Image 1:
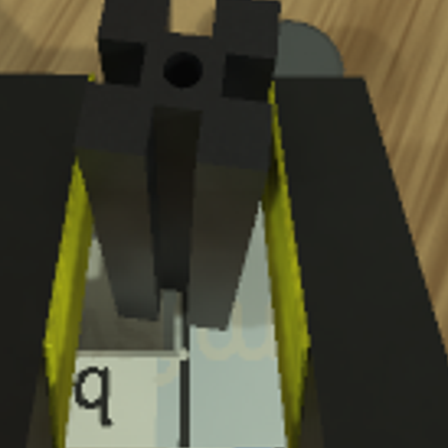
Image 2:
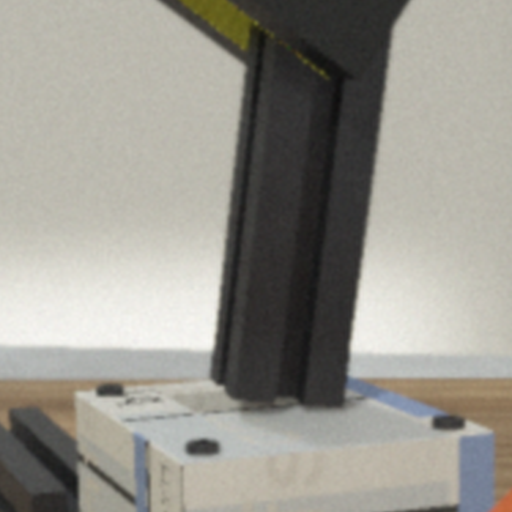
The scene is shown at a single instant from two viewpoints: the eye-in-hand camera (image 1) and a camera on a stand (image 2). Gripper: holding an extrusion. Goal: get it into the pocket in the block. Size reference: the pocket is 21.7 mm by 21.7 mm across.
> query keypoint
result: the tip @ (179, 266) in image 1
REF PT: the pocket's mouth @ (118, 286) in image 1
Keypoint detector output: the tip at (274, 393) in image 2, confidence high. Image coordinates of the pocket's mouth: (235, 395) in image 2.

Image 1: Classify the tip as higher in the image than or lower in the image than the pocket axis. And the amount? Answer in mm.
higher, 3 mm

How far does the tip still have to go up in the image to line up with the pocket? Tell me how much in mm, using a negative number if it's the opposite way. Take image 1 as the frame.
-3

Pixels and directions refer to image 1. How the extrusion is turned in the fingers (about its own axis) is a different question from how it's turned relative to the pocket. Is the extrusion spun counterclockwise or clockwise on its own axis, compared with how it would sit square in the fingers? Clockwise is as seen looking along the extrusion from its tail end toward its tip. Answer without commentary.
clockwise

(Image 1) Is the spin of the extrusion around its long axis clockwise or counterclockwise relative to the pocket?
clockwise

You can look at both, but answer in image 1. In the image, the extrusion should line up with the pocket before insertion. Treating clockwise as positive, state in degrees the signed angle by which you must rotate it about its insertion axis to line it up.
-7°

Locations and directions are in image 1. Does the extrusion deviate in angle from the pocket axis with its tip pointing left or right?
left

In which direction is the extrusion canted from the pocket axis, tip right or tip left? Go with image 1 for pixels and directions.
left

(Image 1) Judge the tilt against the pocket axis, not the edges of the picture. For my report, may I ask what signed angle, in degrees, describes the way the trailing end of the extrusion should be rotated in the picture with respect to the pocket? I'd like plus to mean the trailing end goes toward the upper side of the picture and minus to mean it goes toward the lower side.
-8°

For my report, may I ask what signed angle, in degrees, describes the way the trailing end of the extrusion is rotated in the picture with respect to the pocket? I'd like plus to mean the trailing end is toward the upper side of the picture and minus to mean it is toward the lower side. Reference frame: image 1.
+8°
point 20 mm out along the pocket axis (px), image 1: (106, 276)
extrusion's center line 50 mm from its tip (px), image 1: (181, 180)
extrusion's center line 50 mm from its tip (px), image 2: (308, 116)
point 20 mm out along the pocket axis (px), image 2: (232, 290)
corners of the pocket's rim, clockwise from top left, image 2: (162, 390), (267, 381), (311, 400), (199, 411)
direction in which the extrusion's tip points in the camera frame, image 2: [-0.10, 0.98, 0.17]
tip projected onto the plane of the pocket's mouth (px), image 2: (274, 405)
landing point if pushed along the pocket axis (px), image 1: (180, 268)

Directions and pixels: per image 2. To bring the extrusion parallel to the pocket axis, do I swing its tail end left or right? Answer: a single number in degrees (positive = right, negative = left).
-8

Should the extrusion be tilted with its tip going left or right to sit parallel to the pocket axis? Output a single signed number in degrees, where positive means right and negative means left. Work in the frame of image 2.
8
